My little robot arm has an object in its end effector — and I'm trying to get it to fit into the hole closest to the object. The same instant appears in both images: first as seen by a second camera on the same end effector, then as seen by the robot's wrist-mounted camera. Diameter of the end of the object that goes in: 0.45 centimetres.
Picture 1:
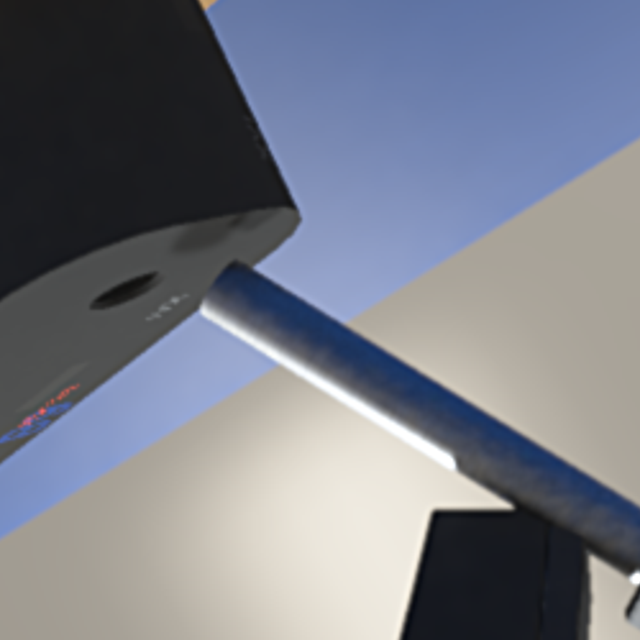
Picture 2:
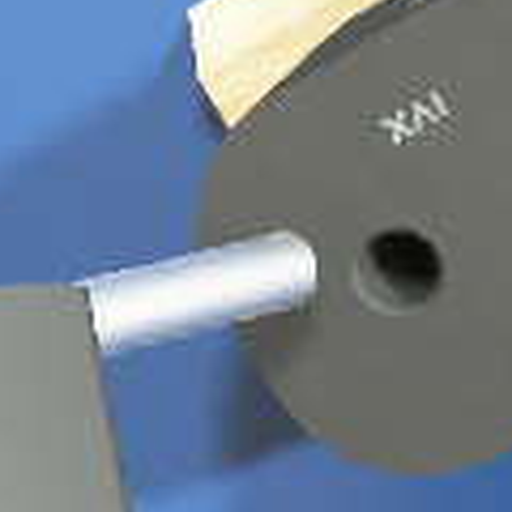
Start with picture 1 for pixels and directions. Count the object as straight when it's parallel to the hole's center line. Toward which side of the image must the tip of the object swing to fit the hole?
Right
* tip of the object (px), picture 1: [220, 286]
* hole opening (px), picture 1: [128, 290]
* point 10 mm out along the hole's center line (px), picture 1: [185, 419]
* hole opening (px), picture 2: [396, 272]
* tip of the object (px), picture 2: [290, 268]
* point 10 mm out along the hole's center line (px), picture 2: [354, 330]
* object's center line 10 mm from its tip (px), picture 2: [161, 301]
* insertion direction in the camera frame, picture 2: [0.42, -0.43, 0.80]
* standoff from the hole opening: 2.7 mm
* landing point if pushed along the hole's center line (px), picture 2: [302, 253]
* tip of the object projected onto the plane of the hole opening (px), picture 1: [205, 252]
